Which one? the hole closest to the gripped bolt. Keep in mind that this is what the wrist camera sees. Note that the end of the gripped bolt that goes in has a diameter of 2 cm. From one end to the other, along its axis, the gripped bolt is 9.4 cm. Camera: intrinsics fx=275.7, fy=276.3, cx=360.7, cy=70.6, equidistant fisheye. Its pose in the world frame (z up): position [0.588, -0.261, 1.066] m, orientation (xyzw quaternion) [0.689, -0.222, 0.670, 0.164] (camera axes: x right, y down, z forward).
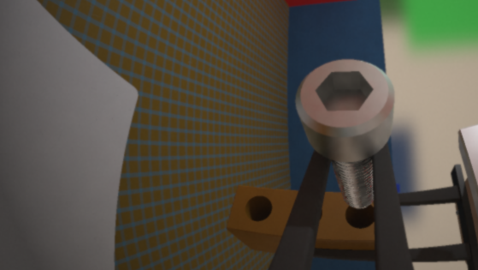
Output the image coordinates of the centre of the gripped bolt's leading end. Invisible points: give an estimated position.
(359, 193)
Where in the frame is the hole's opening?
(360, 214)
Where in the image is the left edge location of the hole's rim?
(345, 215)
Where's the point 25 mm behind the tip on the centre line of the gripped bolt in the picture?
(356, 177)
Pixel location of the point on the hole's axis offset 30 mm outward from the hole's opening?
(359, 196)
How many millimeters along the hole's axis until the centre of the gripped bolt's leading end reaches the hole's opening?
29.1 mm
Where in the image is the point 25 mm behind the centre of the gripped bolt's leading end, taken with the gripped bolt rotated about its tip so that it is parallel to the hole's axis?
(357, 172)
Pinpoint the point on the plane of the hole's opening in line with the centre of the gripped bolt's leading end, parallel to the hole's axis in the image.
(360, 211)
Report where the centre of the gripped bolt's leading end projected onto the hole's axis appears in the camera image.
(359, 196)
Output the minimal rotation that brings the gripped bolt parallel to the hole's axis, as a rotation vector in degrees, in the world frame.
[1, 1, -7]
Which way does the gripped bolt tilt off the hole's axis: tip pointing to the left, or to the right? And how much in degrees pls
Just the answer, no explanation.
1° right
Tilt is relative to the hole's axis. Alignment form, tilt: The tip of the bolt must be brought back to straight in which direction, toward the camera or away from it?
The tip must be brought back 7° toward the camera.
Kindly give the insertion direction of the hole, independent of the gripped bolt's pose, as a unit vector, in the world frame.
[0.12, -0.99, -0.06]
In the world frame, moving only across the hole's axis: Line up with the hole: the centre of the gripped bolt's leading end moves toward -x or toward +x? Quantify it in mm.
2.1 mm -x
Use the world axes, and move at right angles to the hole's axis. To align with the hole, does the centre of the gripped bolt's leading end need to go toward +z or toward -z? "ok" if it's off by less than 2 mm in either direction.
ok
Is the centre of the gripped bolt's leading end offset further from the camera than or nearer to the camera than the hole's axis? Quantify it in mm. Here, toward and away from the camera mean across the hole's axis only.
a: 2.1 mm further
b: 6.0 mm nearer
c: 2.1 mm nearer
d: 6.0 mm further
a
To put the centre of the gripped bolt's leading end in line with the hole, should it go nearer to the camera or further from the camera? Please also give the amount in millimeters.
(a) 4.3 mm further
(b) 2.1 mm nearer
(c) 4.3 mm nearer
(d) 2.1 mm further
b
